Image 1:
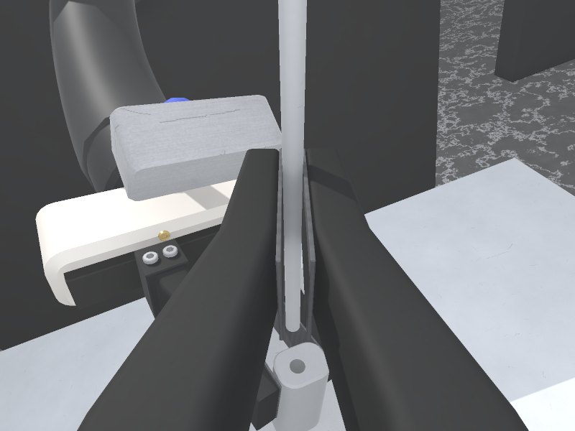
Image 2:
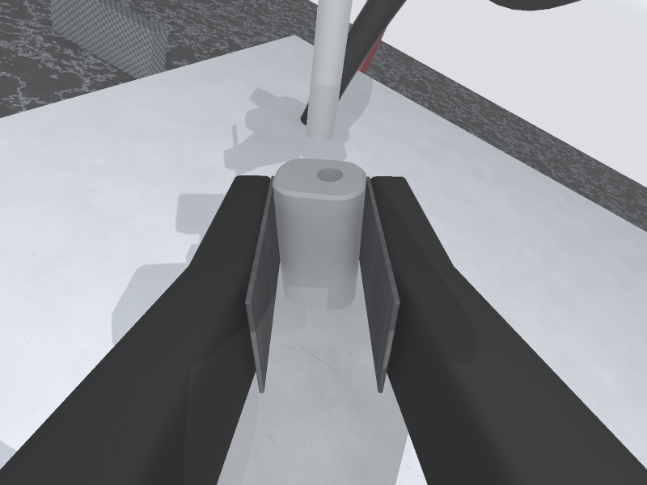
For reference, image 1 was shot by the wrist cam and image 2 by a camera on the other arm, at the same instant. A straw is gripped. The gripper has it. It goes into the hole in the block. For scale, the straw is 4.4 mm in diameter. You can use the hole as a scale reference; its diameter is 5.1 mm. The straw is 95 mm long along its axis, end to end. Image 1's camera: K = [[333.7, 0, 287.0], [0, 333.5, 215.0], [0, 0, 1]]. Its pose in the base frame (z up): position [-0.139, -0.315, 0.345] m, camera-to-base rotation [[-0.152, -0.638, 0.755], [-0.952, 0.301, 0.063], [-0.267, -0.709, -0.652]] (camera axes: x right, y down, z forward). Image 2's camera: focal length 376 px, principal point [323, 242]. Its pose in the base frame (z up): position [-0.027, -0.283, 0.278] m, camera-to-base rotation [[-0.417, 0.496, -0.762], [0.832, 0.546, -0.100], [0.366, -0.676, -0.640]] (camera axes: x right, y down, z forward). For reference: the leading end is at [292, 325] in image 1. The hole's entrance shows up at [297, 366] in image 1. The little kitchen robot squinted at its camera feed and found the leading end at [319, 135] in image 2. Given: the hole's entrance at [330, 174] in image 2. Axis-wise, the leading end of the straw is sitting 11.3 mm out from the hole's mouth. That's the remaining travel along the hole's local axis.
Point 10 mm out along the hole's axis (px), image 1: [299, 346]
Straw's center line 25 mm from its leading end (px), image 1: [292, 272]
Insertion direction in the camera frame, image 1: [-0.06, 0.85, 0.53]
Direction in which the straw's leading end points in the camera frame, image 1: [0.01, 0.78, 0.62]
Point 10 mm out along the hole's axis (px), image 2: [330, 125]
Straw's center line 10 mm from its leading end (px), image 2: [327, 69]
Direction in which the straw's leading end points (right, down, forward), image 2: [-0.12, 0.78, 0.62]
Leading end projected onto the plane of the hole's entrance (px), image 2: [319, 194]
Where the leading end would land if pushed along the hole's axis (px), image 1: [290, 348]
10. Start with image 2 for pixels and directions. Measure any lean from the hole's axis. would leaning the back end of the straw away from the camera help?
no
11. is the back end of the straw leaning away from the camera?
yes
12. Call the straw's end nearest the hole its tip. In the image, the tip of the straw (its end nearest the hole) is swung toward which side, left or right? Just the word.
left
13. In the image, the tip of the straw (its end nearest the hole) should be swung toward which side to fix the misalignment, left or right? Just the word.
right
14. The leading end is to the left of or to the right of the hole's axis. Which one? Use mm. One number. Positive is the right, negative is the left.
-2
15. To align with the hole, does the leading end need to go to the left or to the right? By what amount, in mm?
2 mm right
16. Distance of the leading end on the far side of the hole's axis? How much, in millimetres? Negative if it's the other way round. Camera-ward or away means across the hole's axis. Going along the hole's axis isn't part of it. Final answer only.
-7
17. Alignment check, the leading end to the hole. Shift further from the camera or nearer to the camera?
Further
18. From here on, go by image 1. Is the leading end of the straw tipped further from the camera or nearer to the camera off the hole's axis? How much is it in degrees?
7 degrees further
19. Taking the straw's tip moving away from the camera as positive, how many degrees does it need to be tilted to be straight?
-7°
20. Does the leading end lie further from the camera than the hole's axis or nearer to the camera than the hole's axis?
Further
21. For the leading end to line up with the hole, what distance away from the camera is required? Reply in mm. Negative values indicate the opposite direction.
-6
